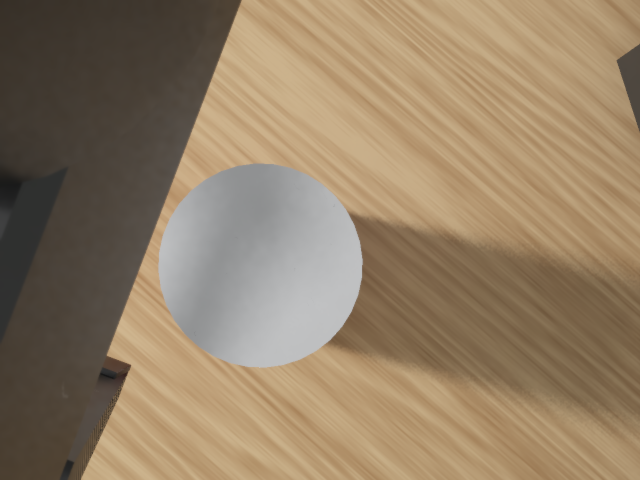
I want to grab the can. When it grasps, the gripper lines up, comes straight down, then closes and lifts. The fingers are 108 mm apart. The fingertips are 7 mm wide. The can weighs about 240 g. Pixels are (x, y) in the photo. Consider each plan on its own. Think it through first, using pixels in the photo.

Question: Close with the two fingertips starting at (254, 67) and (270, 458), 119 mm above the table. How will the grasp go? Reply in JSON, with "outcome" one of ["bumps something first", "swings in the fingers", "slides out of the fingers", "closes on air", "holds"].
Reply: Way in: clear.
The fingers overlap it by 15 mm from their tips.
Width at the pads: 52 mm
Once gripped, the pads press on it head-on.
Weight: about 240 g
Center of mass: (273, 264), 1 mm horizontally from the middle of where it's gripped
The pads can hold that.
Answer: {"outcome": "holds"}

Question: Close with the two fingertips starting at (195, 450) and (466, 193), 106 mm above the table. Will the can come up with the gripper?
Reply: Way in: clear.
The fingers overlap it by 28 mm from their tips.
They only catch its edge, so the first finger pushes it aside.
Answer: No.
